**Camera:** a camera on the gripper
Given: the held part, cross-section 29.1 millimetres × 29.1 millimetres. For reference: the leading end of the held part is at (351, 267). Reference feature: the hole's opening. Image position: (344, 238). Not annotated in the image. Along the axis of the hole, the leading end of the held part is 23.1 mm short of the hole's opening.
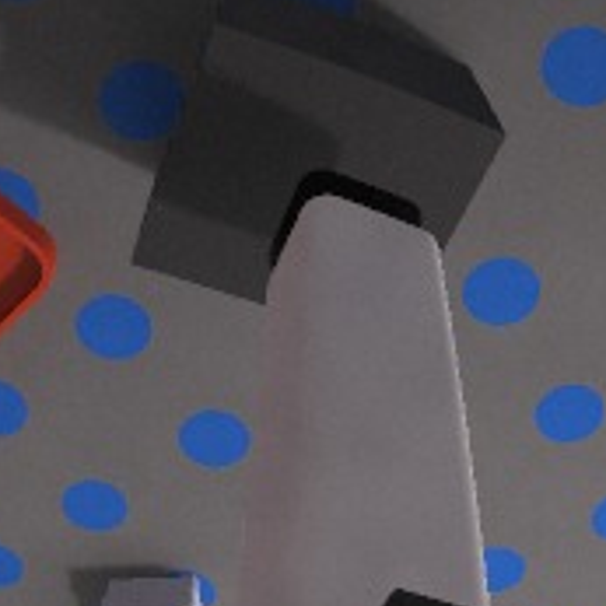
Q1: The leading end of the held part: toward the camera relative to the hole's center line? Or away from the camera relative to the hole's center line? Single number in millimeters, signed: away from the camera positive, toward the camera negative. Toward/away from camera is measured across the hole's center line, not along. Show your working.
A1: Leading end at (351, 267), hole at (344, 238)
Gap along the axis ≈ 23.1 mm
Pushed straight in, it lands at (346, 221)
Its miss has a component of 17.3 px toward the camera
Scale that way ≈ 3.93 px/mm
Offset = 17.3 / 3.93 = 4.4 mm
=> -4.4
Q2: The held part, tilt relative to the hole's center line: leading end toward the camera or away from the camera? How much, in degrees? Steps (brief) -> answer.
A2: If it were straight, the held part would be seen about 27° from end-on
It's seen about 30° from end-on
Its back end leans 30 - 27 = 3° away from the camera, so its leading end points toward the camera
=> Toward, 3°
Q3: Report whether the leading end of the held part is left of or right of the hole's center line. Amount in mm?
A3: Right, 0.9 mm
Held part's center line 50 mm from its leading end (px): (355, 417)
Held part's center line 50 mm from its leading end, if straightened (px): (365, 404)
